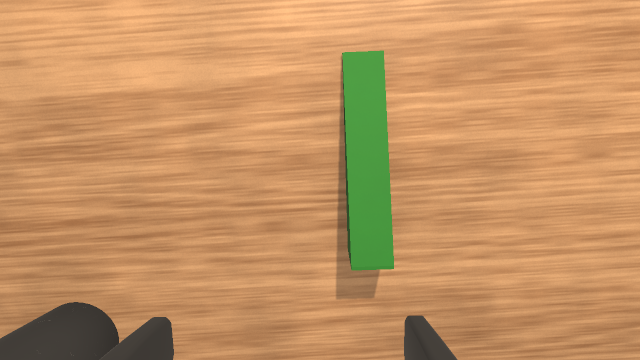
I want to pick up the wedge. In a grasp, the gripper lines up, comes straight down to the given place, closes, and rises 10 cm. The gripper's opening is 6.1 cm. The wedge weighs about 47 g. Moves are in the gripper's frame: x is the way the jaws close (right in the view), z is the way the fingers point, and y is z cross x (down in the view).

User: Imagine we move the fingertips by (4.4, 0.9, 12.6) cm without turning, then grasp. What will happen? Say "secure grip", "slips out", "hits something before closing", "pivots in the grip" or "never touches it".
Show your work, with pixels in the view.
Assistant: Open fingertips: (330, 225) and (435, 224)
Their height above the table: 1.7 cm
Way in: clear.
The fingers overlap it by 1.3 cm from their tips.
Width at the pads: 2.5 cm
Once gripped, the pads press on it about 5° from head-on.
Weight: about 47 g
Center of mass: (367, 185), 2.3 cm horizontally from the middle of where it's gripped
The pads can hold that.
Answer: secure grip
